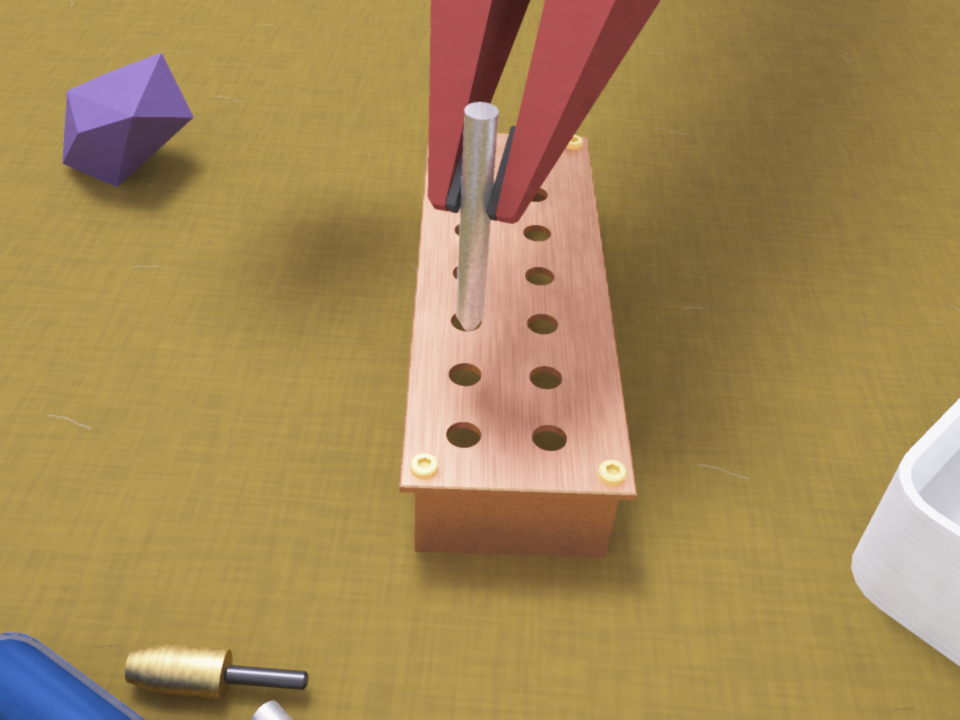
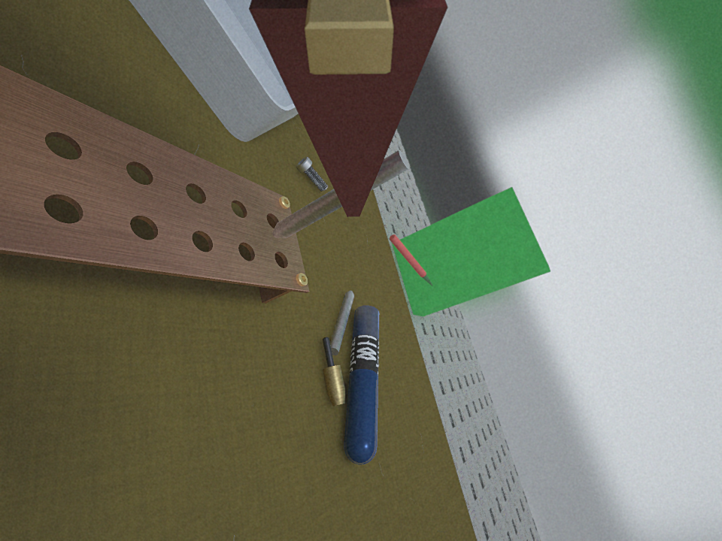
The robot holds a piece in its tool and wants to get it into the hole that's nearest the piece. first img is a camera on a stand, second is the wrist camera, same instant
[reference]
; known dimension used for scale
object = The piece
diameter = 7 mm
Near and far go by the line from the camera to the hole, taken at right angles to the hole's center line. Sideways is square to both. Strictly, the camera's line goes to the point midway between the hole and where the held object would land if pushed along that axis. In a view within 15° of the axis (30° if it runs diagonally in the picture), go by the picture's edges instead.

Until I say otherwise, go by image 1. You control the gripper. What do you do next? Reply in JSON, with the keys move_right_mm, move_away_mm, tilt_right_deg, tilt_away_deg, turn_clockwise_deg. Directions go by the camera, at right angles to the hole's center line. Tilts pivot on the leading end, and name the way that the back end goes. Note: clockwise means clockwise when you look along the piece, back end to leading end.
{"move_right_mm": -0.5, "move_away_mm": 0.1, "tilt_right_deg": 0, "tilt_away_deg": 0, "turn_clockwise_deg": 0}

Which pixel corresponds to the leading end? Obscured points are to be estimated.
(469, 326)

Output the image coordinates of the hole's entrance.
(465, 374)

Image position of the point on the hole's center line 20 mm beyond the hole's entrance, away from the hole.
(468, 316)

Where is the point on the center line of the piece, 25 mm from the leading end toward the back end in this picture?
(474, 245)

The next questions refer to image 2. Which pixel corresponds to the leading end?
(275, 234)

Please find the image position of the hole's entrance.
(246, 251)

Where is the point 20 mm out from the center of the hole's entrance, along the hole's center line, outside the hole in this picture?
(281, 231)

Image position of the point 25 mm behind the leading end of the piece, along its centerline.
(323, 206)

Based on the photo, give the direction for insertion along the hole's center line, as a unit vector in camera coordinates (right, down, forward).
[-0.82, 0.37, 0.43]

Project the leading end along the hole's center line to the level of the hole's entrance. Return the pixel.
(246, 250)

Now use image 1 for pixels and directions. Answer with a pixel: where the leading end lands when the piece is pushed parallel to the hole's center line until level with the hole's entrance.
(466, 374)
